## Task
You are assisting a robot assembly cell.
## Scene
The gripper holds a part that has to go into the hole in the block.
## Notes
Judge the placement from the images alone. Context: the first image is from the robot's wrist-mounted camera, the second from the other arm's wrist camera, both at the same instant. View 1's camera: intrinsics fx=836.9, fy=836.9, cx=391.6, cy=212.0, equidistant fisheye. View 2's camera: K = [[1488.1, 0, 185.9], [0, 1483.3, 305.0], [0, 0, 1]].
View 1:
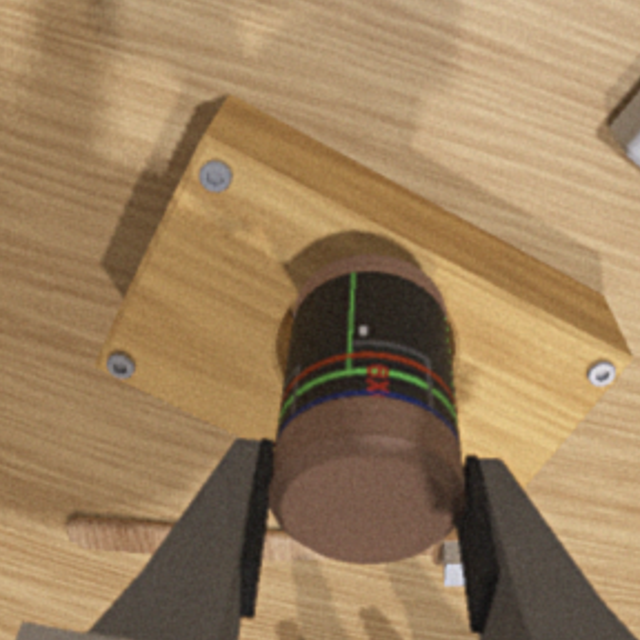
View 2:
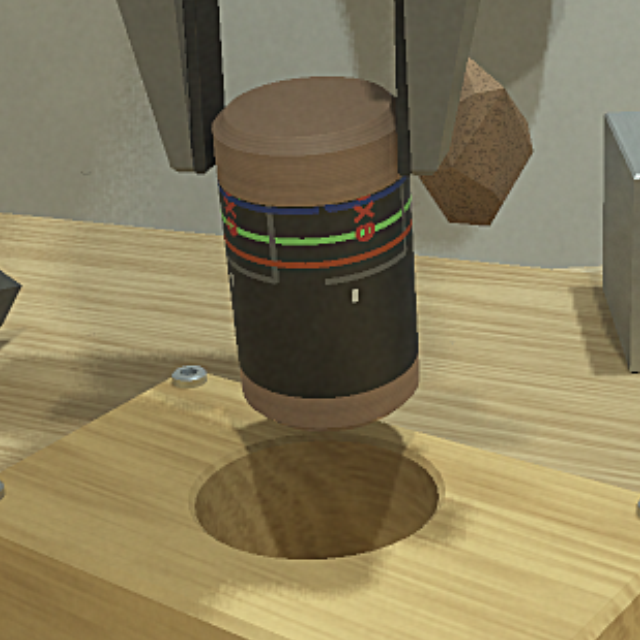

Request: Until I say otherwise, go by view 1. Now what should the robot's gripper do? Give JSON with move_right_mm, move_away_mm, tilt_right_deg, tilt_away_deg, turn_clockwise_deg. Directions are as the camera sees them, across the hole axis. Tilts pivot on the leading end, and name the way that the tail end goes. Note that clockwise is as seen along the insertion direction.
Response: {"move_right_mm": -0.8, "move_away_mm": 15.6, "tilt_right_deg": 0, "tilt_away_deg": -6, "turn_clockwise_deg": 0}

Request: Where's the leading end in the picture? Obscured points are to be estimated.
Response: (370, 312)

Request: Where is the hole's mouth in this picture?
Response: (365, 354)

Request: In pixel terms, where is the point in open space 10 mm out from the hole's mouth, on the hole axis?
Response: (364, 382)

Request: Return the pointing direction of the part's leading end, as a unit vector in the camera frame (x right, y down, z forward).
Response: [-0.01, -0.49, 0.87]

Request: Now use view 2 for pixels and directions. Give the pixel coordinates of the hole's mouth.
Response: (315, 491)

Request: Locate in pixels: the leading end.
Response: (331, 390)

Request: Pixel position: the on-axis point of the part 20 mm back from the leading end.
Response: (321, 278)

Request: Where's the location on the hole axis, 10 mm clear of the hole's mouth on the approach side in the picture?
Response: (311, 432)

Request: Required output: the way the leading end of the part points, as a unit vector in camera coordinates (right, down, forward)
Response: [0.12, 0.88, 0.46]

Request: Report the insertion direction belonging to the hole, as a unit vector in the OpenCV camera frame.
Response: [0.09, 0.92, 0.37]

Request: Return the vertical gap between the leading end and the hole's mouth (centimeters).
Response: 0.95

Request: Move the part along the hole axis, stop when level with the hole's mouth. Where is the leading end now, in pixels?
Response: (334, 443)

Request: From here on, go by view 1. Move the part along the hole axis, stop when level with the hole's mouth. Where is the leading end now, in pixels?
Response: (371, 287)
